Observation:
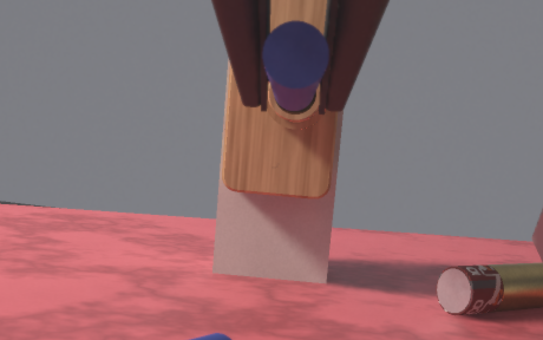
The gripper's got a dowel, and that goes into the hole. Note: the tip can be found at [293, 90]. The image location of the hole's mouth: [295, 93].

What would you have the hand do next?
It's lined up and straight, so slide it straight in.
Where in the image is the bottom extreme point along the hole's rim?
[295, 114]
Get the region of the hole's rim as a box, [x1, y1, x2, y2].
[274, 71, 316, 114]
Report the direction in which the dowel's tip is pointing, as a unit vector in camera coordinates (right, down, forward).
[0.01, -0.15, 0.99]
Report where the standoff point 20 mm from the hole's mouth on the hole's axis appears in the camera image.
[293, 89]
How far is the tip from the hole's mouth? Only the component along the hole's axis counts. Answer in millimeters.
Hard to tell when looking along the axis: about 0 to 19 mm. A look from the side would settle it.
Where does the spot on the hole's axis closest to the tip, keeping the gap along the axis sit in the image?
[293, 90]
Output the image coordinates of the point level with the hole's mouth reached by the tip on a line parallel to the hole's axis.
[295, 93]
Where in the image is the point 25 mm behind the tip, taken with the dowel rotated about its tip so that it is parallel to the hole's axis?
[291, 84]
